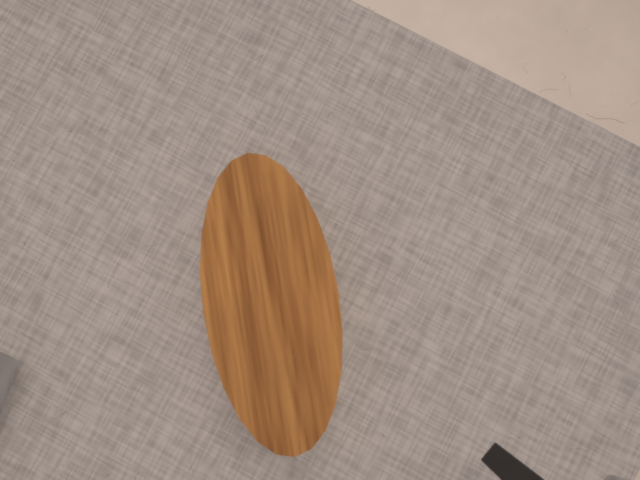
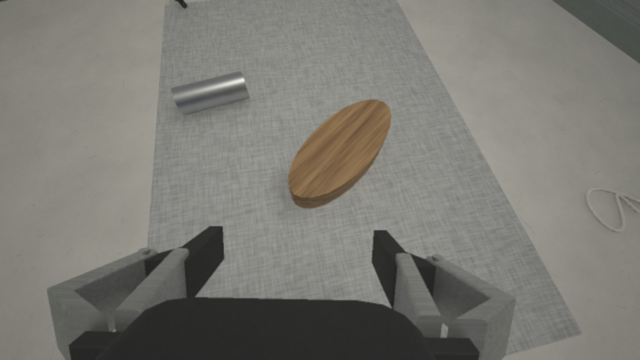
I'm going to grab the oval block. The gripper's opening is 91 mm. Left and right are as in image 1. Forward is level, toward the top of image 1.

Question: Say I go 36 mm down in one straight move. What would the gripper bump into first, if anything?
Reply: Nothing
